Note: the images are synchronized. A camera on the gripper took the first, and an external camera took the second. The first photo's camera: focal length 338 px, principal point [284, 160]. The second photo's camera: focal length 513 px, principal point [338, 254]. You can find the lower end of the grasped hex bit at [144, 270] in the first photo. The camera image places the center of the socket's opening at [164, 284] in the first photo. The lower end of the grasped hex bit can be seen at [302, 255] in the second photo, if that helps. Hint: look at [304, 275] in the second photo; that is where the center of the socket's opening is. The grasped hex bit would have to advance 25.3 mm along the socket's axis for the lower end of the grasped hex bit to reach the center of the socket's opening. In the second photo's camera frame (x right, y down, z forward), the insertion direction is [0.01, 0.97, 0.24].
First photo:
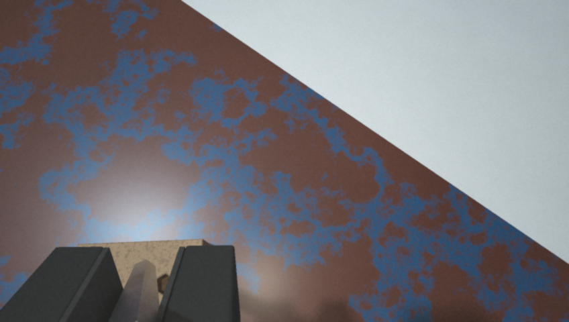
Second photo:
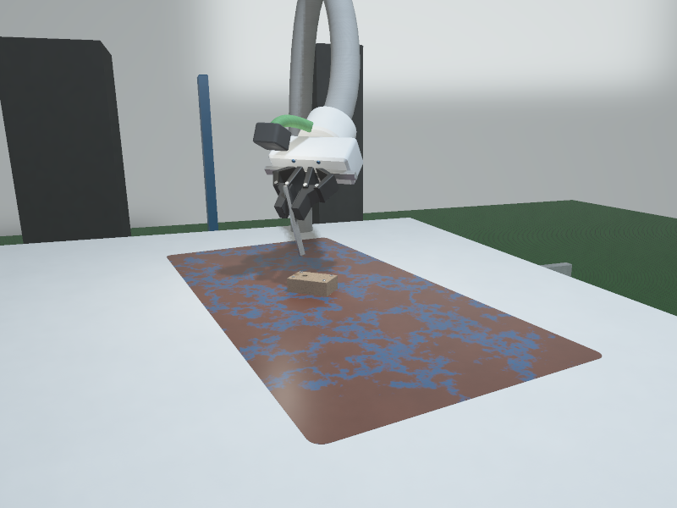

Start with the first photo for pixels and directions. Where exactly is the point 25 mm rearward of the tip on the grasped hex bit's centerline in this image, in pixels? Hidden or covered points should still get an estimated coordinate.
[142, 281]
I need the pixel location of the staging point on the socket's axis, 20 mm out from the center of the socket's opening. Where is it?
[147, 284]
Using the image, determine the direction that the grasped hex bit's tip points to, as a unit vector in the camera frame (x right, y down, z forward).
[-0.36, 0.18, 0.91]
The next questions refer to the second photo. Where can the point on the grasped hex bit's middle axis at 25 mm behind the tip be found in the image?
[297, 234]
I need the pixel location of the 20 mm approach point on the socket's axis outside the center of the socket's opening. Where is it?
[304, 259]
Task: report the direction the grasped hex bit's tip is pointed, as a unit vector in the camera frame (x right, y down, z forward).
[0.23, 0.97, -0.02]
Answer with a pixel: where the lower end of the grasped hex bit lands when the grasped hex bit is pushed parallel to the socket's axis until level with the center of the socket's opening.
[302, 276]
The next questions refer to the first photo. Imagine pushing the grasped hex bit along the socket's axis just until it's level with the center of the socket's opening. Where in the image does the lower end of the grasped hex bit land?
[165, 272]
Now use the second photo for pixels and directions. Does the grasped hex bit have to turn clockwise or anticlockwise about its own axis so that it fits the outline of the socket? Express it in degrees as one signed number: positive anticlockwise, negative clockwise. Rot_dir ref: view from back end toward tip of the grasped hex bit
9
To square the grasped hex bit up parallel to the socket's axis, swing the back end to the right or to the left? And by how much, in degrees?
12° right
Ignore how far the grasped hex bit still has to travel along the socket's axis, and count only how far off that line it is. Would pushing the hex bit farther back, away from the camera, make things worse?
No
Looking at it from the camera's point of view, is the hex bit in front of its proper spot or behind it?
front
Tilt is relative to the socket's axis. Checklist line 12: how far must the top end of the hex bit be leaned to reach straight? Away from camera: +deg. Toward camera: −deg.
-16°
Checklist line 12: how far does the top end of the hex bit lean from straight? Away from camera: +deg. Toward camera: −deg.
16°
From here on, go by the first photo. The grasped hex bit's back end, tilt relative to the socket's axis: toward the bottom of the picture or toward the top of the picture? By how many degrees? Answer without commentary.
7° down
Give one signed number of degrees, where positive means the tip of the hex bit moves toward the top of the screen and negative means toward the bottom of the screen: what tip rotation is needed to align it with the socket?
-7
